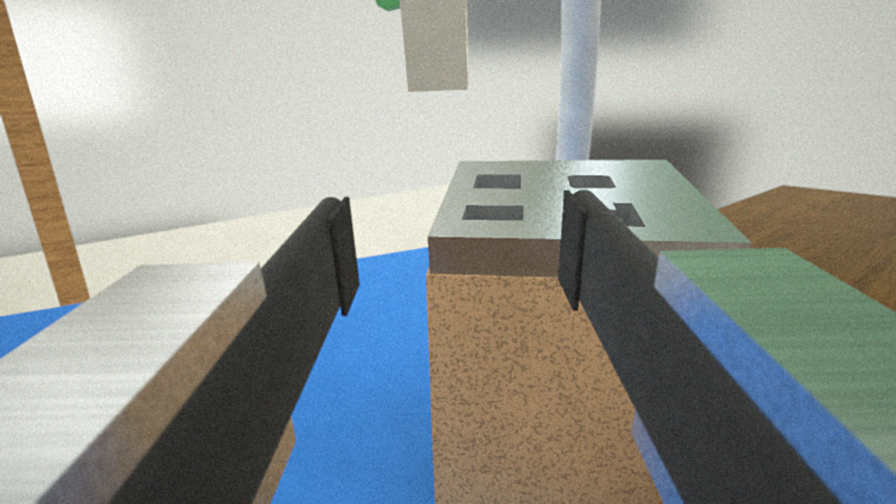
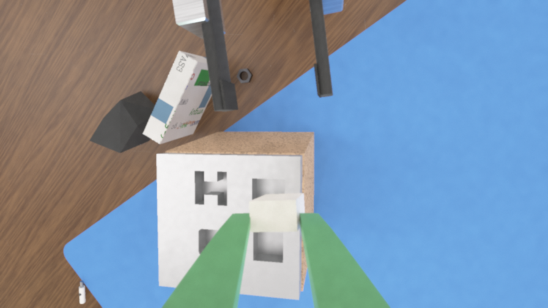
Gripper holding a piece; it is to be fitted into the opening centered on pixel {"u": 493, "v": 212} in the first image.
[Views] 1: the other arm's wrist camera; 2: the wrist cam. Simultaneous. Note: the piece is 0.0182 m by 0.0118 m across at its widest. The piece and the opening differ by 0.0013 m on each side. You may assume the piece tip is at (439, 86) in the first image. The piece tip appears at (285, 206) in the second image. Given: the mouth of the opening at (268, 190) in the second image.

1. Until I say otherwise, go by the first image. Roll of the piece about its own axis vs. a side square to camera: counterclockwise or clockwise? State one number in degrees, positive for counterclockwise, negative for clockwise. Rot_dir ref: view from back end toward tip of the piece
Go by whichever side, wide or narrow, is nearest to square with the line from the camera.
-5

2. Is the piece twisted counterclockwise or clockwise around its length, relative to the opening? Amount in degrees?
counterclockwise, 4 degrees

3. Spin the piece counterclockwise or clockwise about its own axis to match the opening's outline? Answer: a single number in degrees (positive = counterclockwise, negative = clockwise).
-4

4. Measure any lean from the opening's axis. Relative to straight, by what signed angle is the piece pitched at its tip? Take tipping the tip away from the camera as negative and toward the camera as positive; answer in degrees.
-6°

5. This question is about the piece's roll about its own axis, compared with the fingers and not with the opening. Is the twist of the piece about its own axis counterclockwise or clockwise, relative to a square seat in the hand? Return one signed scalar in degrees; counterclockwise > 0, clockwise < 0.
3
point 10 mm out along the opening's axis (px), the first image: (493, 185)
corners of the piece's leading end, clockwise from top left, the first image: (412, 83), (468, 81), (467, 89), (408, 91)
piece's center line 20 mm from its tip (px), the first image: (435, 15)
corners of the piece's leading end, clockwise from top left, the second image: (266, 194), (303, 193), (305, 218), (267, 218)
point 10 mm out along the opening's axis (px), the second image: (264, 193)
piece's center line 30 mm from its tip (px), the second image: (273, 215)
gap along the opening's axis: 42 mm
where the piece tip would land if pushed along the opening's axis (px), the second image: (295, 190)
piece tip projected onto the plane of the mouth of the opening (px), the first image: (445, 212)
